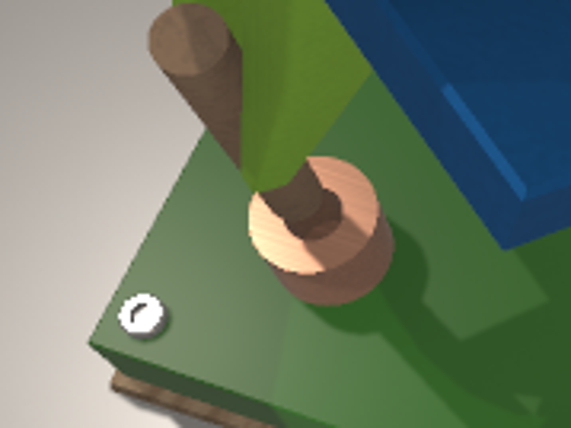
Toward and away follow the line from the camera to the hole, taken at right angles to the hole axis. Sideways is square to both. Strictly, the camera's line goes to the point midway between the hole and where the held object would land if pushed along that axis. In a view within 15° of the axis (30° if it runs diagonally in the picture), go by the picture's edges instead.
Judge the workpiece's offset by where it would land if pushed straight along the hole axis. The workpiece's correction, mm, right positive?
0.9 mm

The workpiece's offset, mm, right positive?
-0.9 mm

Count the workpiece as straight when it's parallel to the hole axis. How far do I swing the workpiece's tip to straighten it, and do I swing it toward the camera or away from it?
8.9°, toward the camera

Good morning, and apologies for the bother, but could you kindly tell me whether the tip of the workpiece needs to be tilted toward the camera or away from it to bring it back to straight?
Toward

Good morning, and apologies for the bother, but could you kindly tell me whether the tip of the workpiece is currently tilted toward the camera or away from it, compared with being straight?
Away
